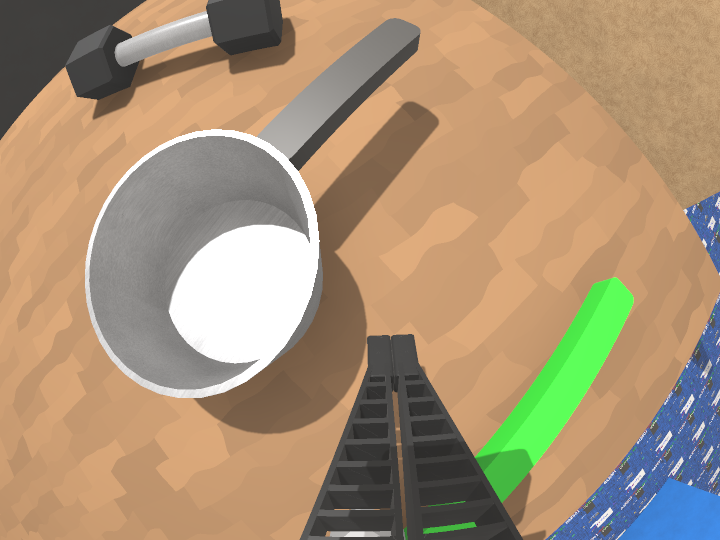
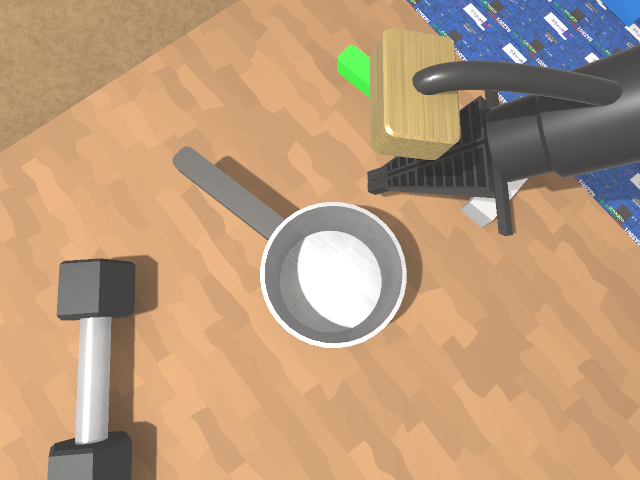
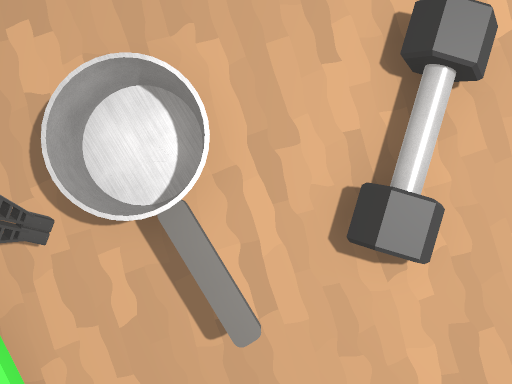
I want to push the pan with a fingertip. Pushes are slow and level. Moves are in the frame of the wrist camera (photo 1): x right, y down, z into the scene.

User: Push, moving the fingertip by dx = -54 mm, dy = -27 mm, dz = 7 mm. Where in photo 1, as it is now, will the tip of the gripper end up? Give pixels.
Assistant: (273, 283)

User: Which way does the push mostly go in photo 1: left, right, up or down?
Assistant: left

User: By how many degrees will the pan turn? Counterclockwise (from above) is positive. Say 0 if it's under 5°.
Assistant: 0

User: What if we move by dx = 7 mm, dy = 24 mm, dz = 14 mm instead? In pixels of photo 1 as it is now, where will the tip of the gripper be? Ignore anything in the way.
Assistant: (401, 384)

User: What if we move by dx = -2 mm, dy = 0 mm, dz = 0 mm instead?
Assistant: (386, 344)
